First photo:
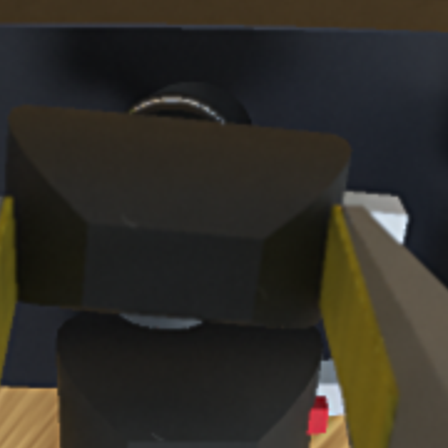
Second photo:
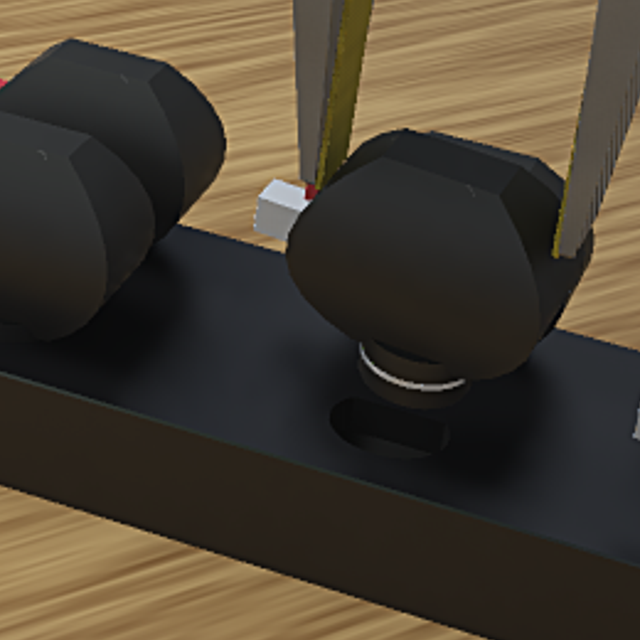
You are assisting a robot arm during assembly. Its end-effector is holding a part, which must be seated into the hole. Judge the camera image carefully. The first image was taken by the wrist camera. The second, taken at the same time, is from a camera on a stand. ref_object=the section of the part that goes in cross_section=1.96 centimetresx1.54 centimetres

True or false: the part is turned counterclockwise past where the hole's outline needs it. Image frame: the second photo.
False
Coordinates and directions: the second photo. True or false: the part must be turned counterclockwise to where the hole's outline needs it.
True
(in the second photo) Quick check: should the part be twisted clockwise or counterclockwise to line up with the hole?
counterclockwise
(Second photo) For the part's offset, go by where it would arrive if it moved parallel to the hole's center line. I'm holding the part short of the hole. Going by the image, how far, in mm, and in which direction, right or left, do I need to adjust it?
2.8 mm, left
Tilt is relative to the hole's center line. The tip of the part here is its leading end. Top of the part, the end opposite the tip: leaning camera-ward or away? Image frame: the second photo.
Camera-ward
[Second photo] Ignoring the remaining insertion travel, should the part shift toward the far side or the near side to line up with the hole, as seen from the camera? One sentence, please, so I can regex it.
It should shift toward the far side.
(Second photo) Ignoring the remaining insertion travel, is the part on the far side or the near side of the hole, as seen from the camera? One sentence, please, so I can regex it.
It is on the near side.
